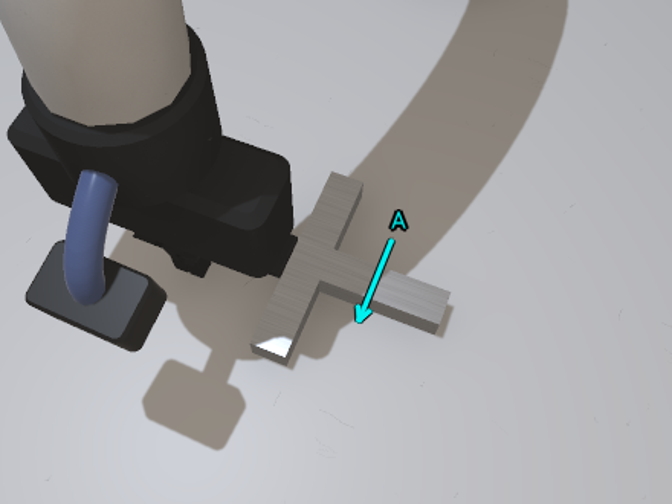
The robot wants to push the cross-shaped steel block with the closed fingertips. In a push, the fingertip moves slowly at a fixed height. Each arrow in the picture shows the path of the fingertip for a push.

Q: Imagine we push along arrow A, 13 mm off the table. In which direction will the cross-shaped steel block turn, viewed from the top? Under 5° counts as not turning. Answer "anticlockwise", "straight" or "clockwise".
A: clockwise
